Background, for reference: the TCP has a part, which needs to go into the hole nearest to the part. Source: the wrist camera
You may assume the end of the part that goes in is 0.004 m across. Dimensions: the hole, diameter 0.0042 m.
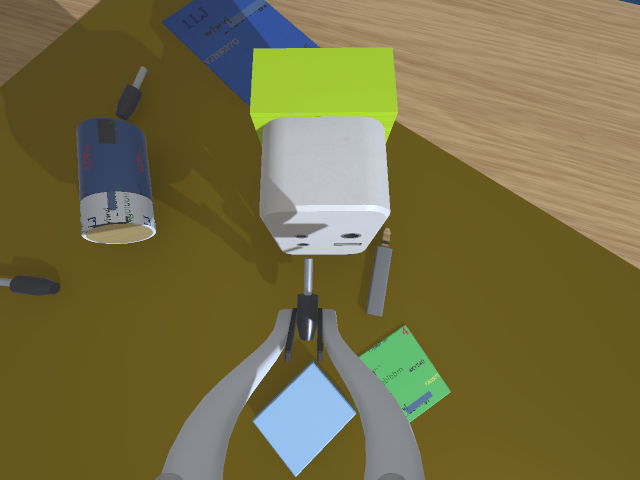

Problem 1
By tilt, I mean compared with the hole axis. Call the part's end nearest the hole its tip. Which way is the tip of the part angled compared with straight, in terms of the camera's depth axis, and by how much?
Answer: Toward the camera, 15.0°
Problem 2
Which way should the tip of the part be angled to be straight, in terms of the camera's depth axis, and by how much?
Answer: Away from the camera, 15.0°
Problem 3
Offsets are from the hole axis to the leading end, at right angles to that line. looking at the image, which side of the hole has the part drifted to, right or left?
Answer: right
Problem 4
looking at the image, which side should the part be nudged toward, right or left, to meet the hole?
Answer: left
